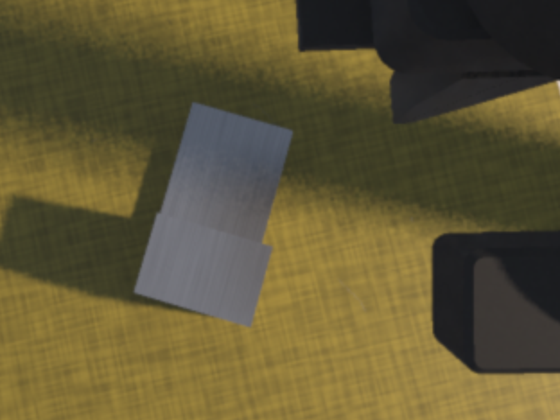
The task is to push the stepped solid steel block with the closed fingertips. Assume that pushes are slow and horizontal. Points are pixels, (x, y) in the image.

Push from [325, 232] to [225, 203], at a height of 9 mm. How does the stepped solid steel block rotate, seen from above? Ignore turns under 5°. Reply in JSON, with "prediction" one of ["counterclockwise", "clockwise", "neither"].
{"prediction": "counterclockwise"}
